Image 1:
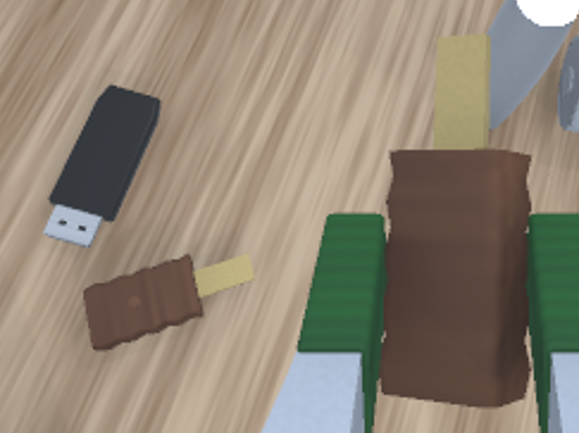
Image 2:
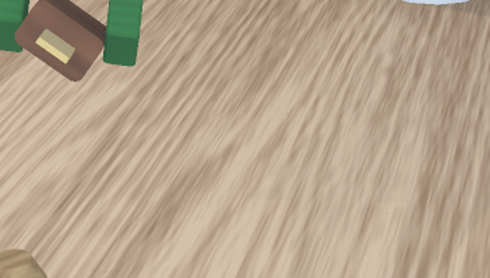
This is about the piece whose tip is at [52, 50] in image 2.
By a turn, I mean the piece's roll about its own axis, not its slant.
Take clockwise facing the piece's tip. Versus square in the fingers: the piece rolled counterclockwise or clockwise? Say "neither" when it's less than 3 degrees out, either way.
Clockwise
